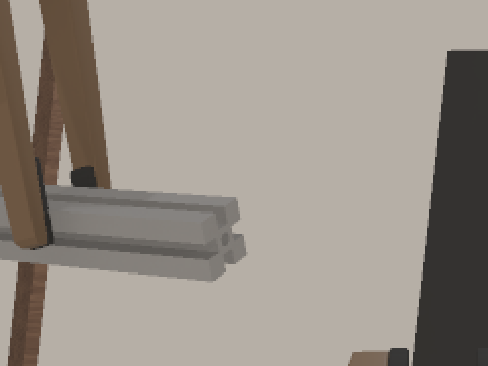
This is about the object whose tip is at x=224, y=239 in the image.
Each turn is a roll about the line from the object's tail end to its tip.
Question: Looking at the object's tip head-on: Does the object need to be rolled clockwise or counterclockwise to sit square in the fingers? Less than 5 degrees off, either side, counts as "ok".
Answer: clockwise

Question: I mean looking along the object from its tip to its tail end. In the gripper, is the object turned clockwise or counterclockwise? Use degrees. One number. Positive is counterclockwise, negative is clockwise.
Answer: 27

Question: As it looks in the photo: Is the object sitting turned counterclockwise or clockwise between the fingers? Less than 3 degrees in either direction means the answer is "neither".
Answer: counterclockwise

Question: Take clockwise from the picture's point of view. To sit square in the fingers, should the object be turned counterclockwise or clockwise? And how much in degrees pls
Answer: 27 degrees clockwise

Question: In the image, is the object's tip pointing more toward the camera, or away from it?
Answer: toward
